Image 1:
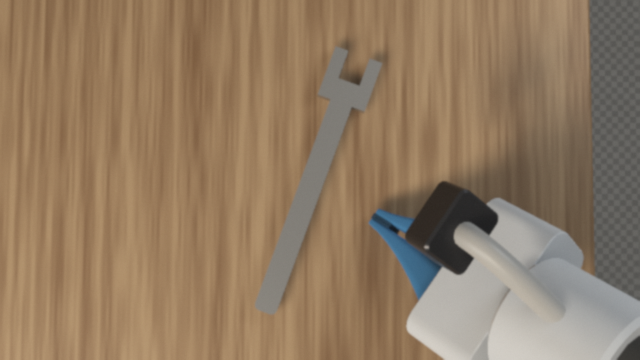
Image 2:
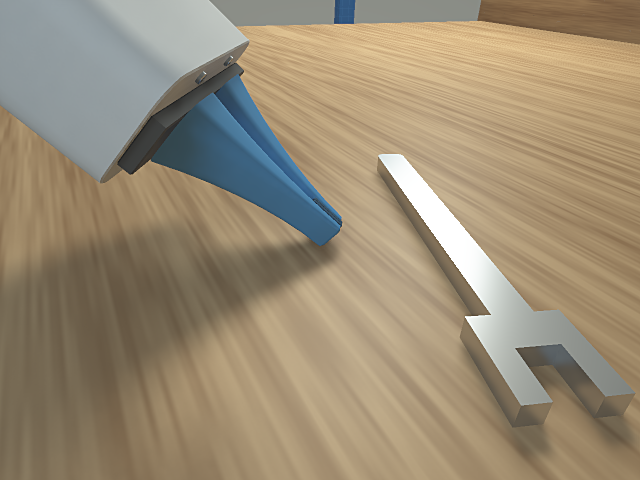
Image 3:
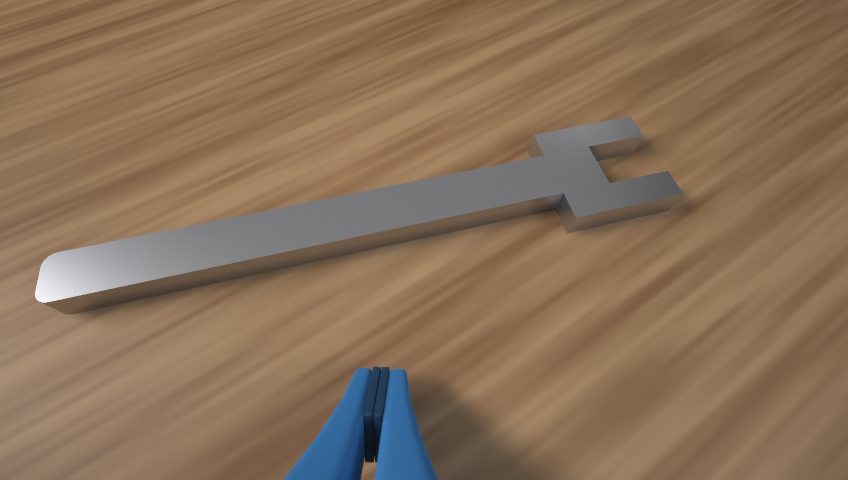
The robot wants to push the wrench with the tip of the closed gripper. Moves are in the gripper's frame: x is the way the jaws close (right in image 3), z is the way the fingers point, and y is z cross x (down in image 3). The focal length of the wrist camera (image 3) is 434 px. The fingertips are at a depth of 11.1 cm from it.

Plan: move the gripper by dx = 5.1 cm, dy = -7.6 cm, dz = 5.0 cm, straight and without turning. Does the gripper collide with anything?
No

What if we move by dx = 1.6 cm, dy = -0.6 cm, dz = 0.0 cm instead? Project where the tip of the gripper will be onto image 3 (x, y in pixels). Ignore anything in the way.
(446, 370)

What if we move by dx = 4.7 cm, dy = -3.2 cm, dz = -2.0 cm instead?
(615, 316)
